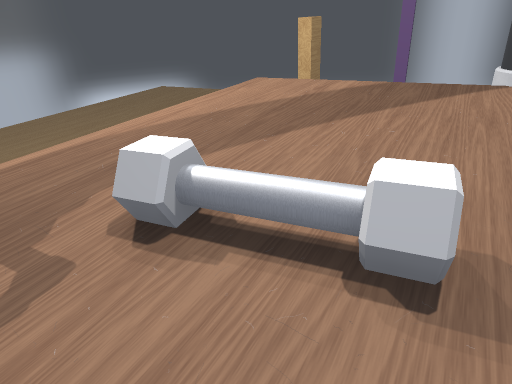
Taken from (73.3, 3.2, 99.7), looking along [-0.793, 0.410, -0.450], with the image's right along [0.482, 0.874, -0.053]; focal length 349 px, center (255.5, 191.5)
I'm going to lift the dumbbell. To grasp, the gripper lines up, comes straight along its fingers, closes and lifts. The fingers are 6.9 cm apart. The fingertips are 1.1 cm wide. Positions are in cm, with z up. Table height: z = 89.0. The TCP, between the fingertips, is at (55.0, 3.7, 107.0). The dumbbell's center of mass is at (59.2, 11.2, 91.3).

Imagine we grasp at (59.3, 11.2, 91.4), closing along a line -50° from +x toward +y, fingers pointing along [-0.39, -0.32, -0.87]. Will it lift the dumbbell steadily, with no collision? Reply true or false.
true
